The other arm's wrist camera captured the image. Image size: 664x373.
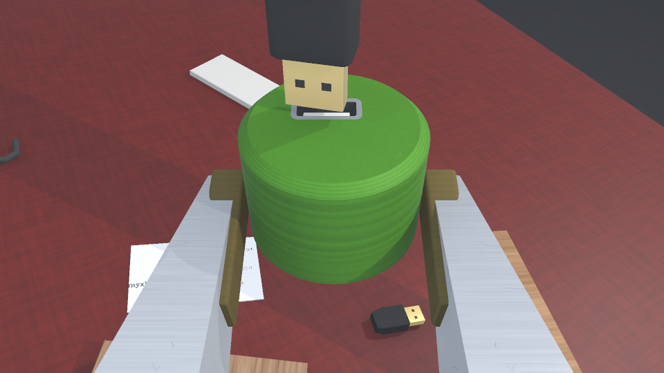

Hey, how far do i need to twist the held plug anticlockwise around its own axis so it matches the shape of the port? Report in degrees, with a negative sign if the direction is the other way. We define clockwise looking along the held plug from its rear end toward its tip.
13
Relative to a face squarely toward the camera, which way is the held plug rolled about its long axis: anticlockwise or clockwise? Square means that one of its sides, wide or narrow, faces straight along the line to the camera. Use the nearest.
Clockwise
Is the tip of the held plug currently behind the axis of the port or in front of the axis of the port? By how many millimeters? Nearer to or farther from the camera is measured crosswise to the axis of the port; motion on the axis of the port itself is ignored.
In front, 0.7 mm
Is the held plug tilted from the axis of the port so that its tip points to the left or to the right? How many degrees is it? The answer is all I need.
0°
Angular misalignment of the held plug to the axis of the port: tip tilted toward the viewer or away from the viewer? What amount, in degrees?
0°
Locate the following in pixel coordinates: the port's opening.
(326, 108)
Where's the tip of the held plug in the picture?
(316, 102)
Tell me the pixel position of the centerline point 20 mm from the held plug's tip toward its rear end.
(314, 11)
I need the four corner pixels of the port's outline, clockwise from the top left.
(297, 101), (356, 101), (356, 116), (296, 116)
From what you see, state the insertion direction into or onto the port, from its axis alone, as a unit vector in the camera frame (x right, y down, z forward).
[0.00, 0.71, 0.70]
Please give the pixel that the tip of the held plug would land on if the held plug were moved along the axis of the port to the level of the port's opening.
(316, 111)
